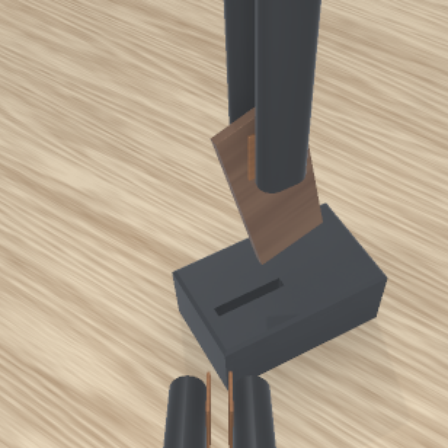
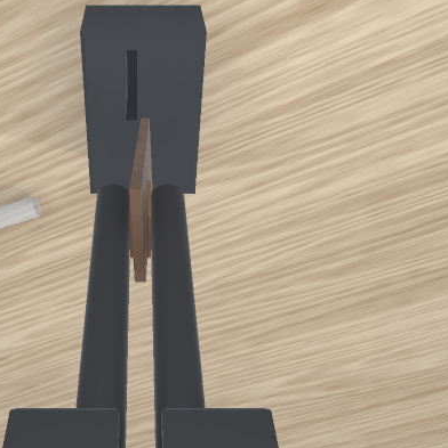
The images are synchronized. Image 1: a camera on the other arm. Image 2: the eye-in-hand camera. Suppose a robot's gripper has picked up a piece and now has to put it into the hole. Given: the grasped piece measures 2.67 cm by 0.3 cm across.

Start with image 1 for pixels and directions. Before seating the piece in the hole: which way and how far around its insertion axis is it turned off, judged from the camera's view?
counterclockwise 3°
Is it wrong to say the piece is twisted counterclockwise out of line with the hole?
No
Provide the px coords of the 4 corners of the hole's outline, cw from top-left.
(213, 308), (279, 277), (284, 285), (218, 316)
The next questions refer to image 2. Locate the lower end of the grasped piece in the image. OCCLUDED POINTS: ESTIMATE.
(146, 153)
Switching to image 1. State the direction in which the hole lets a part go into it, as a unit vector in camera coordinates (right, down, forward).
[0.05, 0.45, 0.89]
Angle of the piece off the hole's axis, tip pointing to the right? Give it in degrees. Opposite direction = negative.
11
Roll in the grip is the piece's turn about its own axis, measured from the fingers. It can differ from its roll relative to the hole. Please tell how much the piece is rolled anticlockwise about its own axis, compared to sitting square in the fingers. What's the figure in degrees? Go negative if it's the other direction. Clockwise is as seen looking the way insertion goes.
3
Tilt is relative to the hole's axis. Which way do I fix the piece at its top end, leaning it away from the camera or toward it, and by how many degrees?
Away from the camera, 10°
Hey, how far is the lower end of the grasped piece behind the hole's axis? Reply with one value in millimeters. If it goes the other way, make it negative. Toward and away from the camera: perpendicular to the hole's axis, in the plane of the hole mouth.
15
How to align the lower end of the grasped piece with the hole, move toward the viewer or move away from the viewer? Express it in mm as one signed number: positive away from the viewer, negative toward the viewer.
-15
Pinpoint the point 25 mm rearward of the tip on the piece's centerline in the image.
(279, 201)
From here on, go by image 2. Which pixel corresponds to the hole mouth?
(131, 86)
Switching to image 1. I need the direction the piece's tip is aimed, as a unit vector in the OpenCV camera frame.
[0.24, 0.30, 0.92]
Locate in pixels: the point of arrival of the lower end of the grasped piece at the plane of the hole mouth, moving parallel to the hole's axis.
(288, 264)
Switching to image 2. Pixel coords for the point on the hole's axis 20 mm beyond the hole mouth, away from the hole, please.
(130, 113)
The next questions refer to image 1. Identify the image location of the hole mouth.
(249, 296)
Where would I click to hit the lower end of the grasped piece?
(290, 241)
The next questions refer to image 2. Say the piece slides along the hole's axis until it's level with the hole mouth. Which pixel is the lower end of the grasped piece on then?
(146, 134)
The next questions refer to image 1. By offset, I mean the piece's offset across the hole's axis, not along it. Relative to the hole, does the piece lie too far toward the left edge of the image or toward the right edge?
It lies too far toward the right edge.
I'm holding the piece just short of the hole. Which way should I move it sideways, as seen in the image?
Left.
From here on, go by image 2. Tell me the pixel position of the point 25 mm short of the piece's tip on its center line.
(144, 178)
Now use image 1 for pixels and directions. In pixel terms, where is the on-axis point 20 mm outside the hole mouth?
(248, 262)
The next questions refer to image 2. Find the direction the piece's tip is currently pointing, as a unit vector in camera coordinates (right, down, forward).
[0.04, -0.39, 0.92]
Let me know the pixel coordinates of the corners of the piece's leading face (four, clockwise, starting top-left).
(140, 118), (149, 117), (152, 187), (144, 187)
